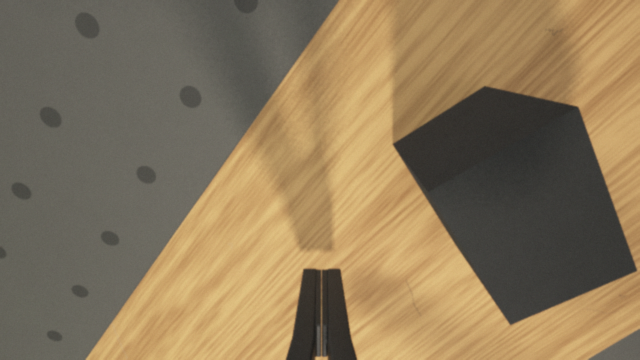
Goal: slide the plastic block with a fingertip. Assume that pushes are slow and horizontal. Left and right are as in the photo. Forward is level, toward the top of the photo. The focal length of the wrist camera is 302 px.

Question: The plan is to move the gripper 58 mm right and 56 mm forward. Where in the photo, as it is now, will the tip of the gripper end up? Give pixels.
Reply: [498, 153]

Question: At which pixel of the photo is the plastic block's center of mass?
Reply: [496, 198]

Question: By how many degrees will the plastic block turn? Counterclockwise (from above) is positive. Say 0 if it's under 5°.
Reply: -33

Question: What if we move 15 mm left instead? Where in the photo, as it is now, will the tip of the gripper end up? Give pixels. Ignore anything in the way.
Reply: [284, 284]
